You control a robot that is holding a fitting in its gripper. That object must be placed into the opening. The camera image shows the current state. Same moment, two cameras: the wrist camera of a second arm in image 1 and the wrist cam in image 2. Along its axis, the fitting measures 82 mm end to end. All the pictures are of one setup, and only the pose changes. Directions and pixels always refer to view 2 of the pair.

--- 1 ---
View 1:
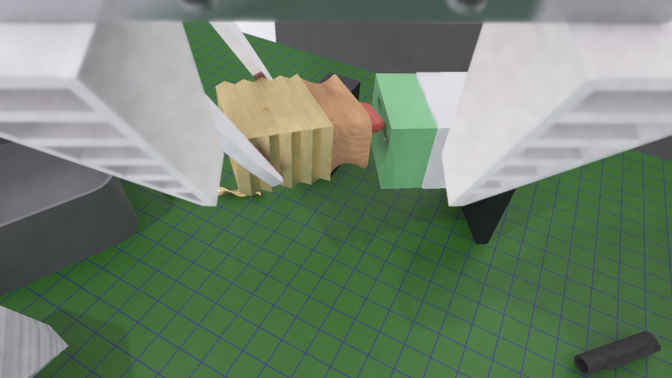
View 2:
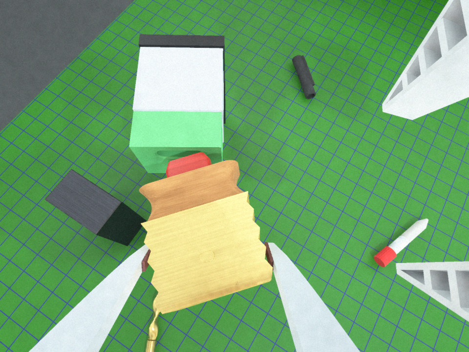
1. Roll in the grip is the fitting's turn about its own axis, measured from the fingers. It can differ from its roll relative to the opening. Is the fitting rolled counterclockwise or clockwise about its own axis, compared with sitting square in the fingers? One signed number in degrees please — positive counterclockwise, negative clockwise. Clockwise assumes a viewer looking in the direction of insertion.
6
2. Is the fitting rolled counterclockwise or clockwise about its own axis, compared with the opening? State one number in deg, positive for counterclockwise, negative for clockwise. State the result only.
6
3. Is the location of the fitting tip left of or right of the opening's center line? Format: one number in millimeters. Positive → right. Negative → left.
2.7
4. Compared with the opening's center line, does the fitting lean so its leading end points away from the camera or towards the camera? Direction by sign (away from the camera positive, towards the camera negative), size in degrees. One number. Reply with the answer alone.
6
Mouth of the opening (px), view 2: [182, 154]

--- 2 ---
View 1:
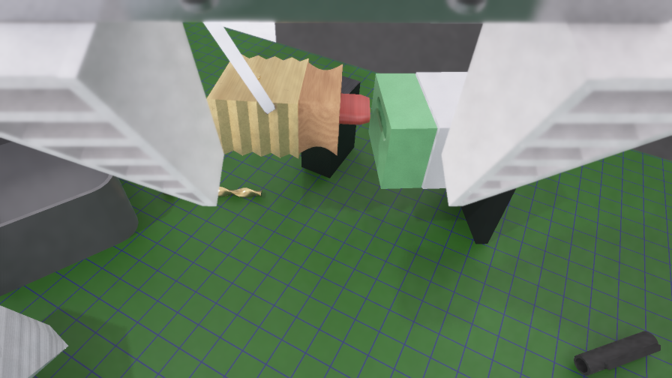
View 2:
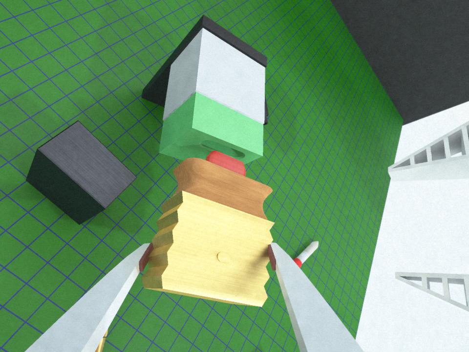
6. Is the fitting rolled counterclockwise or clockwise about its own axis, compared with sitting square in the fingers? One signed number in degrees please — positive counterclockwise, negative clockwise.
-31
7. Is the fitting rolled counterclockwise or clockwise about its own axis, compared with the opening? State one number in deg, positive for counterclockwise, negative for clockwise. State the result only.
7
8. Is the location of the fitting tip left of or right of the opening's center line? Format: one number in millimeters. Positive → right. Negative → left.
3.4
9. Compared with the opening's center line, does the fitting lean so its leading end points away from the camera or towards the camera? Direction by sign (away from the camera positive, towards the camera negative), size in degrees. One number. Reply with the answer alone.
4
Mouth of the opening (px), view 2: [222, 150]
